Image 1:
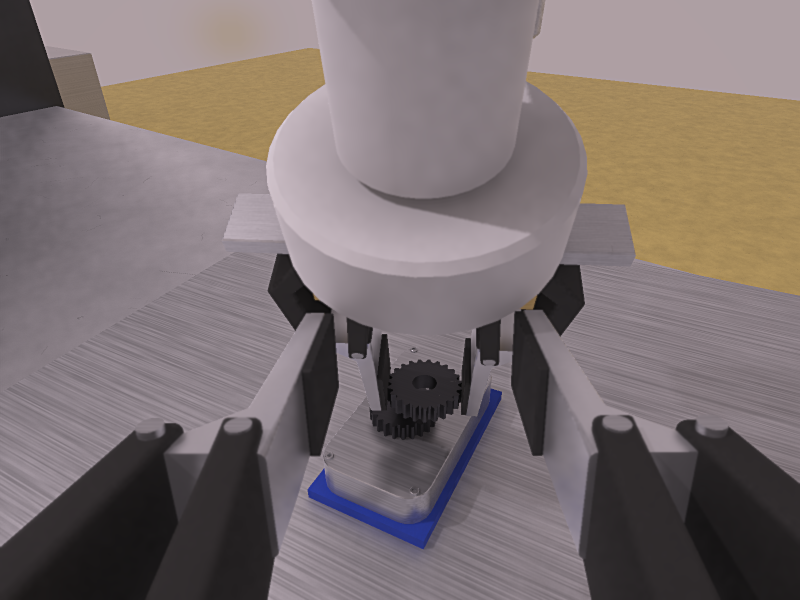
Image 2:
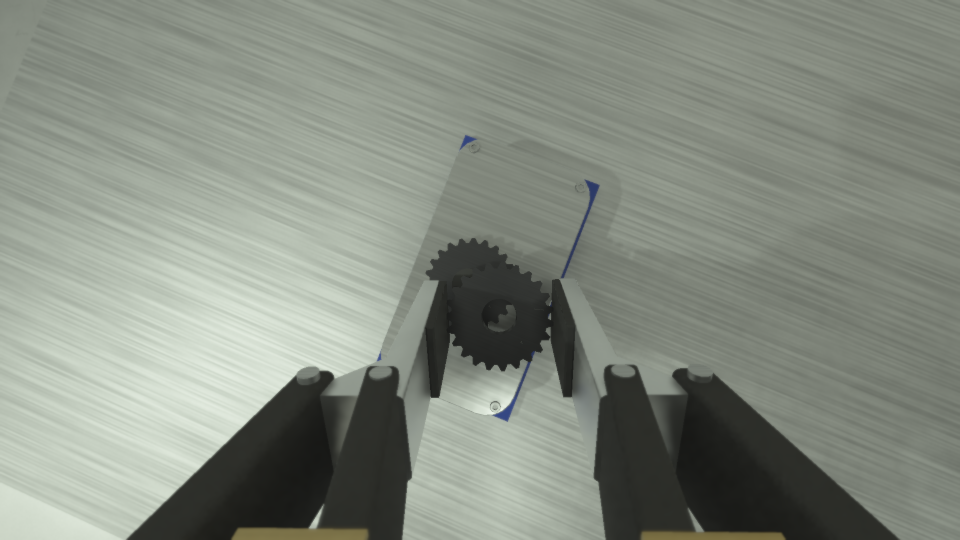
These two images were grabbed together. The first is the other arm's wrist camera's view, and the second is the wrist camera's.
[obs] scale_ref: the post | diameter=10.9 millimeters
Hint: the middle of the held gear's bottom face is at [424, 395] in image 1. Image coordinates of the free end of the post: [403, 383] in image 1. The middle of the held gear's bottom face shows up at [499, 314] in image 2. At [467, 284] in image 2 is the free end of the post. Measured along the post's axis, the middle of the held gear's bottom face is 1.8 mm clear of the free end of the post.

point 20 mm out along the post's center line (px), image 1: [403, 350]
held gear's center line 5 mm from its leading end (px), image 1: [424, 387]
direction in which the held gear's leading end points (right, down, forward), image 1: [0.00, 0.84, 0.54]
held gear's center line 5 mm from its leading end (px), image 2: [499, 315]
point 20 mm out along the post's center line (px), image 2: [462, 284]
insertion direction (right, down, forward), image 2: [0.05, 0.03, 1.00]
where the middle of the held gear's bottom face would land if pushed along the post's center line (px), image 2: [499, 314]
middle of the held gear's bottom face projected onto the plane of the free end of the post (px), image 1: [424, 398]
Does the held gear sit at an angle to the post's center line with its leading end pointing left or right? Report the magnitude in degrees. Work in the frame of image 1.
0°
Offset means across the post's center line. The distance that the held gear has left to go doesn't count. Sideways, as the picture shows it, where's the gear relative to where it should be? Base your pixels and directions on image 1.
Too far right
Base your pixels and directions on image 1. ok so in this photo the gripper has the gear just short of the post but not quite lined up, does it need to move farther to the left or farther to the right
farther to the left
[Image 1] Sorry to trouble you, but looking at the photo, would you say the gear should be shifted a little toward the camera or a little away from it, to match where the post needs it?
away
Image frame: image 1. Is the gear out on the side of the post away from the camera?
No
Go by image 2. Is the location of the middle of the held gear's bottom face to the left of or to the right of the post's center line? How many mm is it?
10.7 mm right
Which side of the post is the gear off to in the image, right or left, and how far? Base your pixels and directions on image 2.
Right, 10.7 mm
